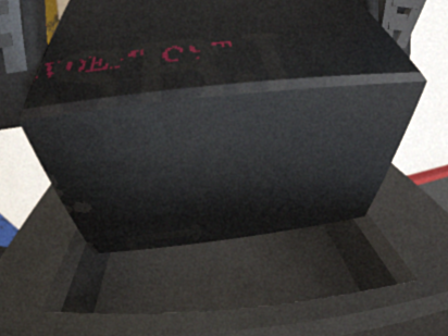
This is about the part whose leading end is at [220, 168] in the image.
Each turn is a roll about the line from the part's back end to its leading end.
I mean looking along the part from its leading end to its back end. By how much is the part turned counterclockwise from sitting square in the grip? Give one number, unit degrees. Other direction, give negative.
9
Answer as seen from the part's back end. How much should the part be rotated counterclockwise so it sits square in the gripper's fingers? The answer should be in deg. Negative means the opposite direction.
9
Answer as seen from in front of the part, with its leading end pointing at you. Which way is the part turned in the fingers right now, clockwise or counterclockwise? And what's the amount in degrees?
9° counterclockwise
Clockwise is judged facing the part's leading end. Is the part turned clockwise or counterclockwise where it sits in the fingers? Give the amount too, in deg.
9° counterclockwise
